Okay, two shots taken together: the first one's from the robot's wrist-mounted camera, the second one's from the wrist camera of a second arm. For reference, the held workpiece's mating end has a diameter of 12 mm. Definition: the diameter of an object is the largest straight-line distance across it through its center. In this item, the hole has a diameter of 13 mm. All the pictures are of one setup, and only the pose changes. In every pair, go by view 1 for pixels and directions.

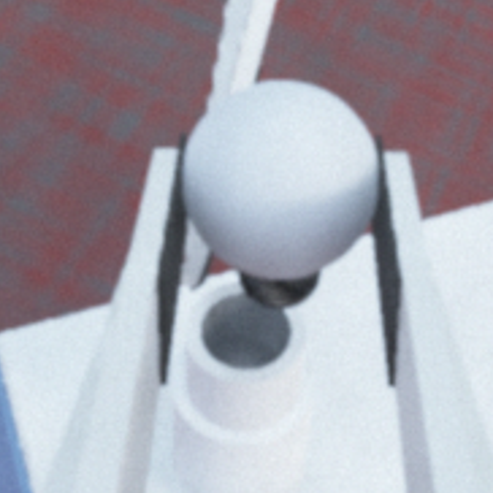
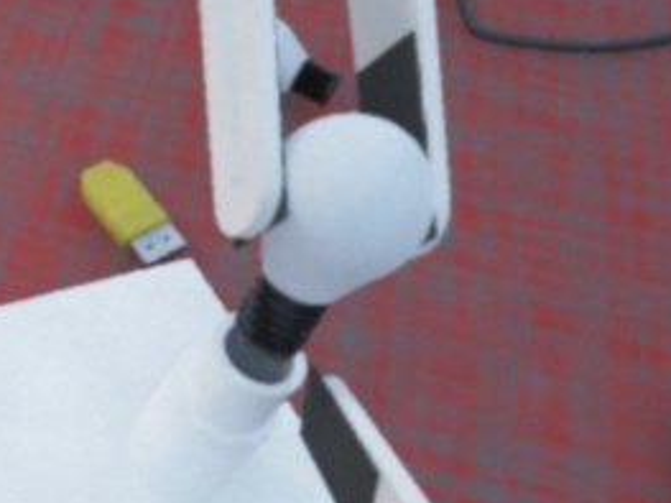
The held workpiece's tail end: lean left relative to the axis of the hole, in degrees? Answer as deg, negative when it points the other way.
2
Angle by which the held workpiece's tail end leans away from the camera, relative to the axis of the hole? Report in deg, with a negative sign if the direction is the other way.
-12
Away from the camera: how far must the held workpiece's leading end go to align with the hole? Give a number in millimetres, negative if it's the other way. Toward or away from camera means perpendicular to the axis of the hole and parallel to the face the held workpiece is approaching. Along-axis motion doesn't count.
-3.5
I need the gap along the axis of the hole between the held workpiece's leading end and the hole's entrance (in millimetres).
9.6

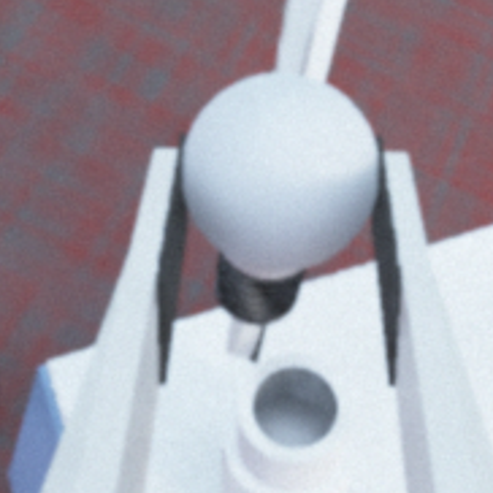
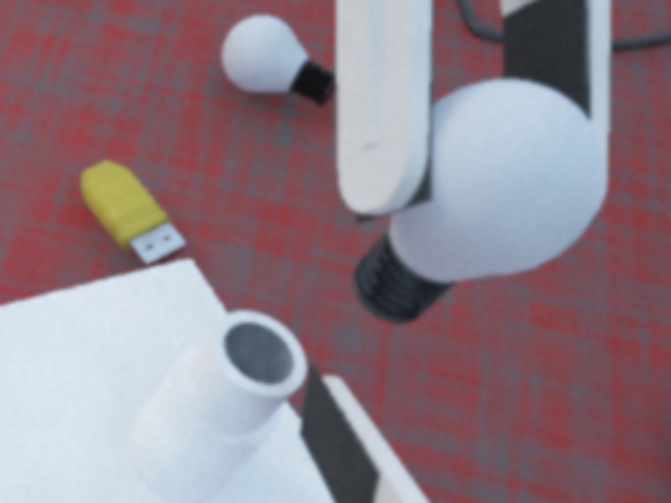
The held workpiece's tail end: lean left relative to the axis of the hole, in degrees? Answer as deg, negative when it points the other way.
-4
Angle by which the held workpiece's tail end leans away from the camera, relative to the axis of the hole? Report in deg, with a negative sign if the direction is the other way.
6
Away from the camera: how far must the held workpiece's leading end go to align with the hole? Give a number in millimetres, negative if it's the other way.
-5.2
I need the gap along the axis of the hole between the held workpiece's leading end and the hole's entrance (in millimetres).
25.8
